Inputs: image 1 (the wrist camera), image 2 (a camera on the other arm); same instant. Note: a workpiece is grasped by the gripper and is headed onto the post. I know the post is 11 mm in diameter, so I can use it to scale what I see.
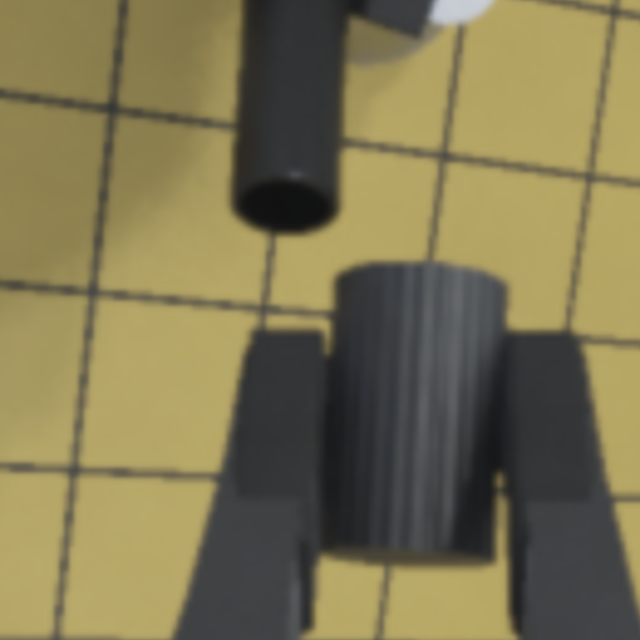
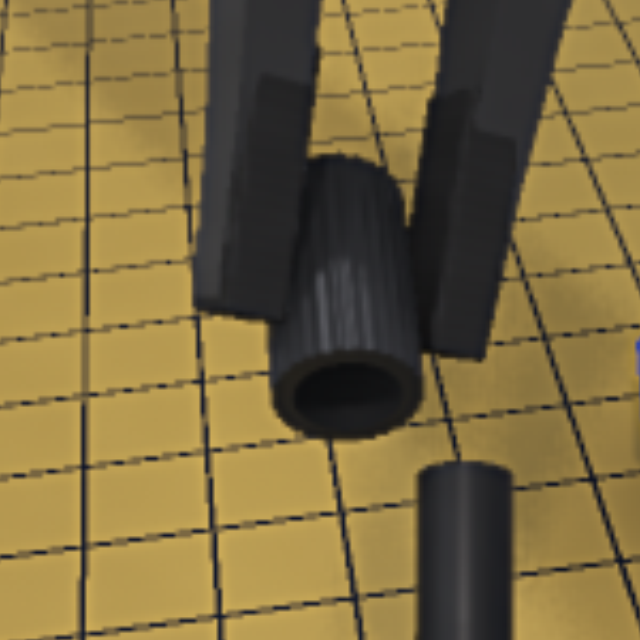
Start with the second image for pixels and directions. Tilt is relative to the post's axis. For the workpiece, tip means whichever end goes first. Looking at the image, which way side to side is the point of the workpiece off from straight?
Right

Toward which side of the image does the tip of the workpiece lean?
Right

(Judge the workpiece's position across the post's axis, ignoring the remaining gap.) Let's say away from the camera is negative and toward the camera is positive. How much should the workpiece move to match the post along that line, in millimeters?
-3.9 mm

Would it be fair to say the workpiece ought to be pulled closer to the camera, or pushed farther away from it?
pushed

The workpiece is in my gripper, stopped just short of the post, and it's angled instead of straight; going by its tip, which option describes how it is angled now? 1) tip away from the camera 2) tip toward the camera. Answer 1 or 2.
2

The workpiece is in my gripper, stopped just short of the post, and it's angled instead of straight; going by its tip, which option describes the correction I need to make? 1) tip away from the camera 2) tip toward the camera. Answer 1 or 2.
1

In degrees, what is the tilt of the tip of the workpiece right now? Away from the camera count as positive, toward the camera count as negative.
-17°

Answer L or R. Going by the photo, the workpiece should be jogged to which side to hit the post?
R
